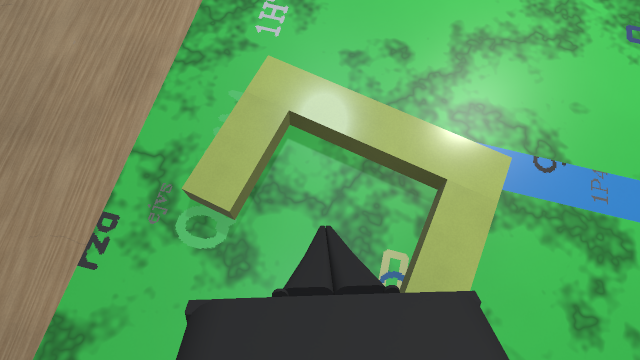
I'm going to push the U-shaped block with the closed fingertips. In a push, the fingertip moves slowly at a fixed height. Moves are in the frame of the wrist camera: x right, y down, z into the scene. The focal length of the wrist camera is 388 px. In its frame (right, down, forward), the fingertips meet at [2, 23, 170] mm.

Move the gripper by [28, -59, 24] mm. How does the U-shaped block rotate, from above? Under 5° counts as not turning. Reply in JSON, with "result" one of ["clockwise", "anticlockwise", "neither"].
{"result": "neither"}

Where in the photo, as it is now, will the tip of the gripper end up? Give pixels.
[380, 108]

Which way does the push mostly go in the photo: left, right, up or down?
up
